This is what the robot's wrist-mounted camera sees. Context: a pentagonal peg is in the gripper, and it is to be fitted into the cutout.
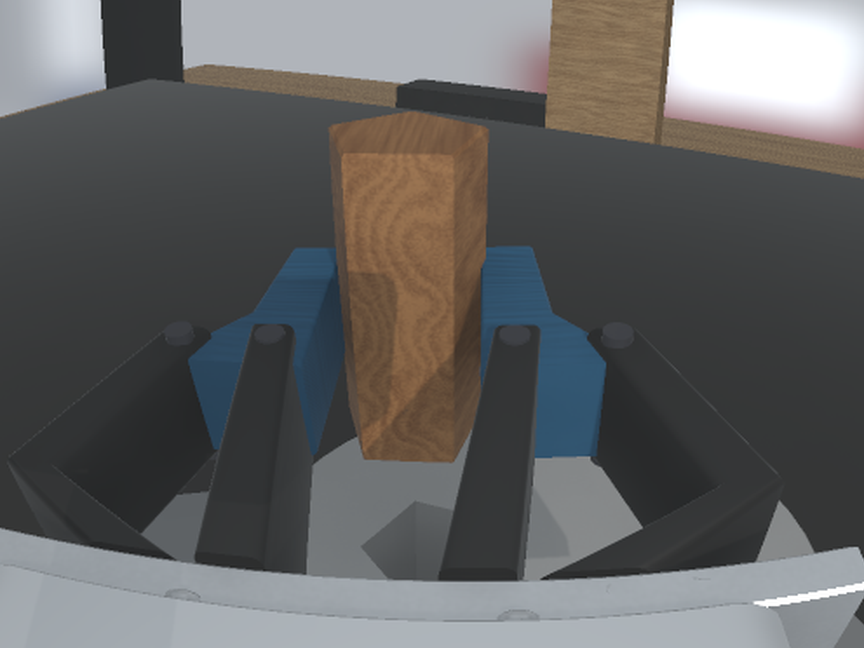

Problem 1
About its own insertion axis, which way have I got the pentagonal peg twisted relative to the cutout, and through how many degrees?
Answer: Clockwise, through 20 degrees.
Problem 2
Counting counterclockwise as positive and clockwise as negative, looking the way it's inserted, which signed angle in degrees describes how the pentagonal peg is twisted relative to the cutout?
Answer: -20°
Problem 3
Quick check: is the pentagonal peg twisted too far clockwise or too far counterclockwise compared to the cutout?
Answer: clockwise
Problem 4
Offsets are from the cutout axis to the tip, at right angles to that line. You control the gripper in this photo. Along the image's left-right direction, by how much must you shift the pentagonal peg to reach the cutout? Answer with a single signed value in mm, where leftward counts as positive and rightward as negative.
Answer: -4.6 mm
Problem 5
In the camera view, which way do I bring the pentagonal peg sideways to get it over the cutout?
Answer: To the right
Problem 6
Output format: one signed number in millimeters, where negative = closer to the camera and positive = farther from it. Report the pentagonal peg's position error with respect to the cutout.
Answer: 5.4
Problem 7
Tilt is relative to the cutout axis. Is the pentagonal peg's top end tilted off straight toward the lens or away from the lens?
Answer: Toward the lens, 2 degrees.
